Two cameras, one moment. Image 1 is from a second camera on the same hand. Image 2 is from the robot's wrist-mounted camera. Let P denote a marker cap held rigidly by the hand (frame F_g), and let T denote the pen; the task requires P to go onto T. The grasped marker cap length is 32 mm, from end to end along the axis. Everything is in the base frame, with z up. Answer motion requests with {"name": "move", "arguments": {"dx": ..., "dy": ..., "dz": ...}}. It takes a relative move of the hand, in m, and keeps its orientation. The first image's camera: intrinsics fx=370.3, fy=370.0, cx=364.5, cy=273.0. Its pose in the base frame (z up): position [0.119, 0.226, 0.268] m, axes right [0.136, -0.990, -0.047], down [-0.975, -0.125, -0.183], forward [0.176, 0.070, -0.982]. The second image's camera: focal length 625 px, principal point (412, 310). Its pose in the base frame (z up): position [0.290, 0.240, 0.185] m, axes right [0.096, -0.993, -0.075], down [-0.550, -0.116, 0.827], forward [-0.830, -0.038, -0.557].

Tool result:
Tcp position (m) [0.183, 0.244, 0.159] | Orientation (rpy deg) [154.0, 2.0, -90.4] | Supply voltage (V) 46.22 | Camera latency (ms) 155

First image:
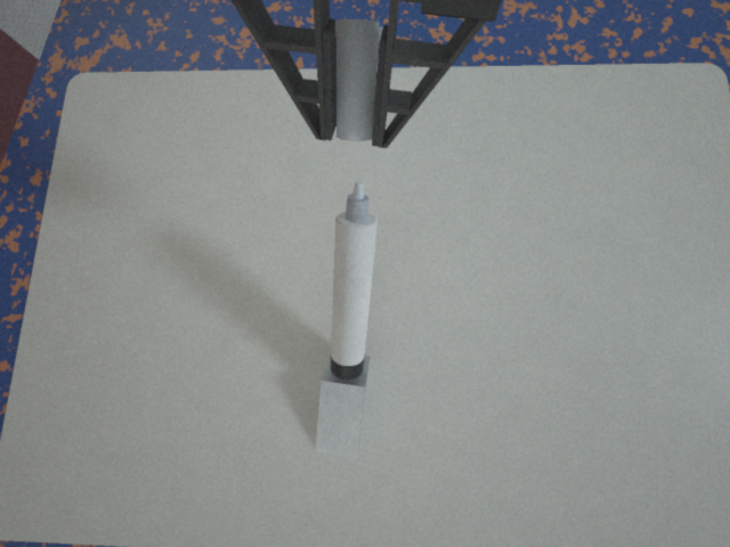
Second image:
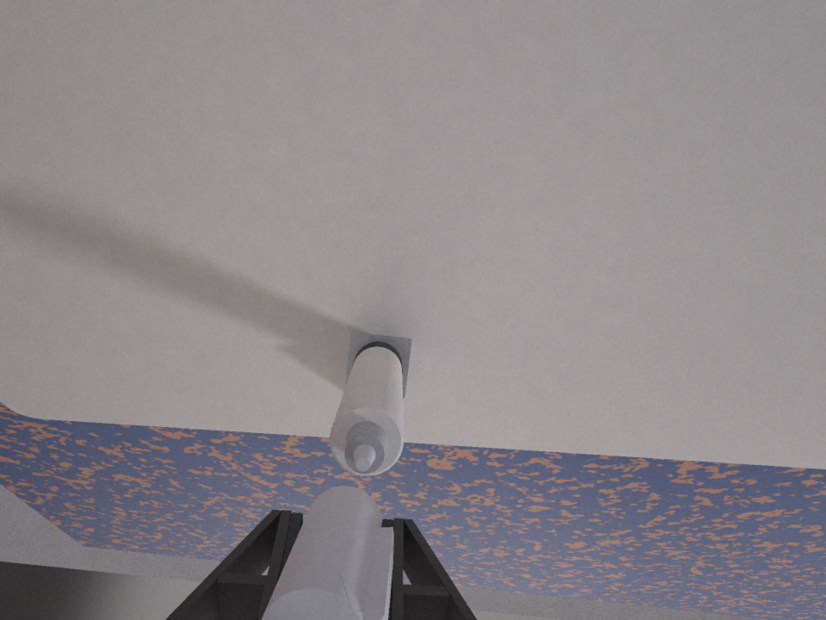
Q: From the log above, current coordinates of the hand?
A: [0.183, 0.244, 0.159]
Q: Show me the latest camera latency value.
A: 155 ms
